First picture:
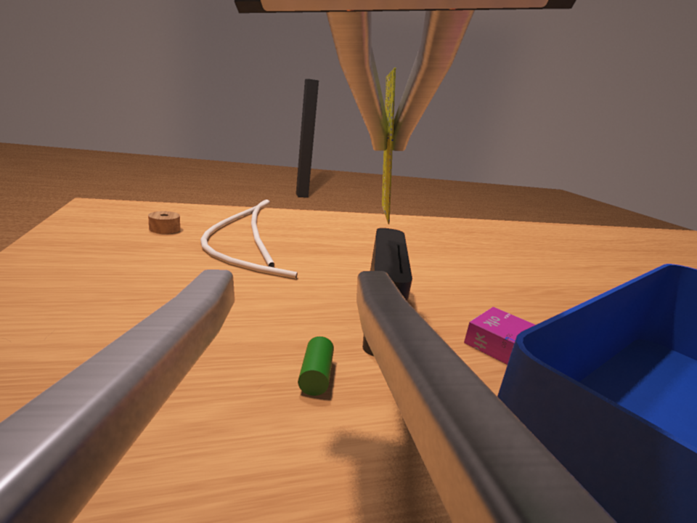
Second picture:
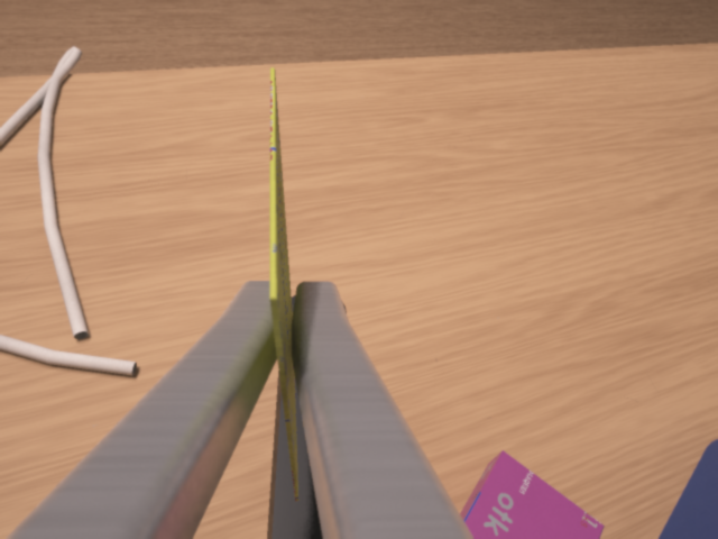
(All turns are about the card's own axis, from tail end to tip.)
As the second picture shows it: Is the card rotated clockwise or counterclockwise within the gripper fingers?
counterclockwise

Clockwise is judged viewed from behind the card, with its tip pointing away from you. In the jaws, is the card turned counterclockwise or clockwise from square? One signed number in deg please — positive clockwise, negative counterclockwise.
-4

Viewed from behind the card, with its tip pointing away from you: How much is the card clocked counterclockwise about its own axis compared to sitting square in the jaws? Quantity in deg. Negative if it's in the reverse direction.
4

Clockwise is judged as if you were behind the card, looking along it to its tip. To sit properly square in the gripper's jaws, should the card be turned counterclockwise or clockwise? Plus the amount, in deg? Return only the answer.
clockwise, 4°
